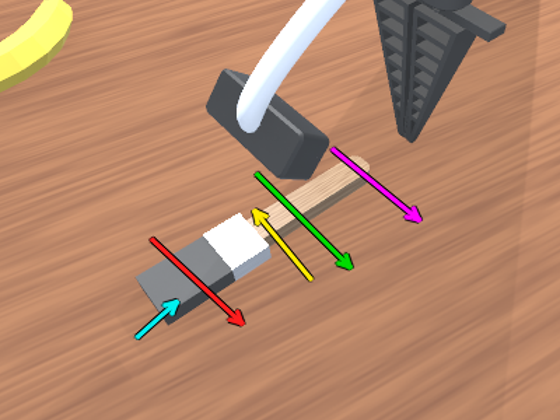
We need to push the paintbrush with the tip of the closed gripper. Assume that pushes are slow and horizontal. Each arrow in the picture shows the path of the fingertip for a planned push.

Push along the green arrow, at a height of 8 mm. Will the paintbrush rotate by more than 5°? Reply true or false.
true
